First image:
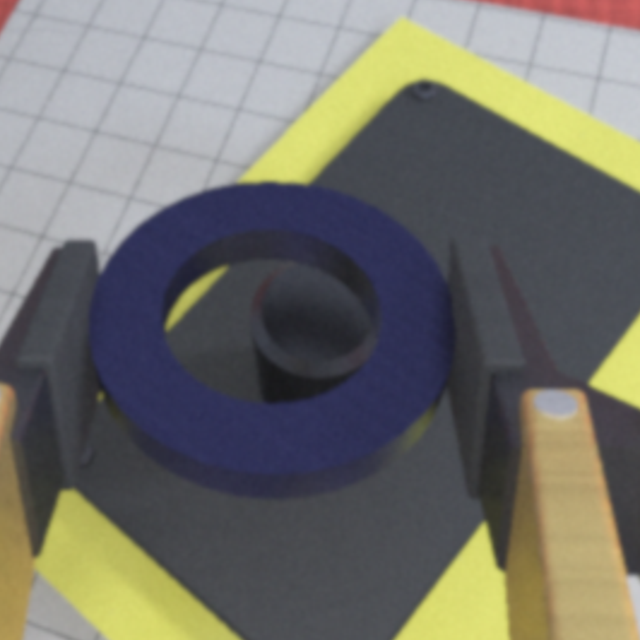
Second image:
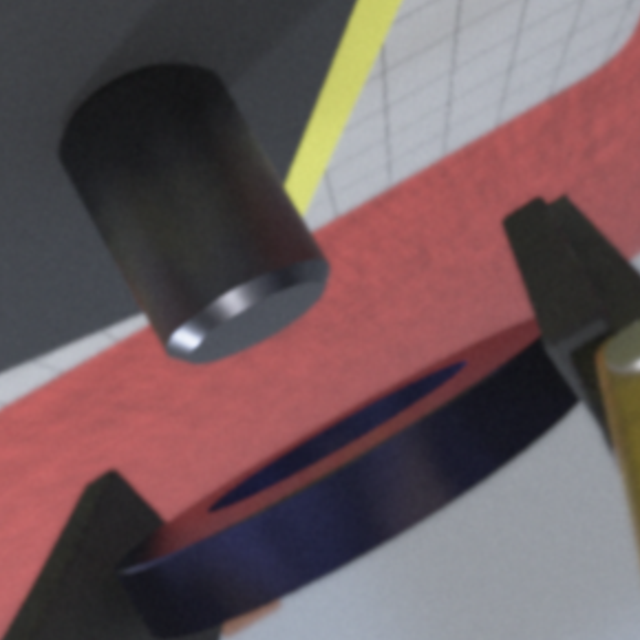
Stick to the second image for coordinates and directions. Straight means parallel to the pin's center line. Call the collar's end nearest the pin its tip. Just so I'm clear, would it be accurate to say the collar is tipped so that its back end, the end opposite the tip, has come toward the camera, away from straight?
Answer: No
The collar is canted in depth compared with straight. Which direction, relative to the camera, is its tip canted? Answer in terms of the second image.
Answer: Toward the camera
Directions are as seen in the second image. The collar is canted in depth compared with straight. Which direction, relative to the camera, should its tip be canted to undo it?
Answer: Away from the camera
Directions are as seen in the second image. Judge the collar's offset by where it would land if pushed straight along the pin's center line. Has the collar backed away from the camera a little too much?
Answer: No
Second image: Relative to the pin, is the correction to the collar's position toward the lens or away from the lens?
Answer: Away from the lens
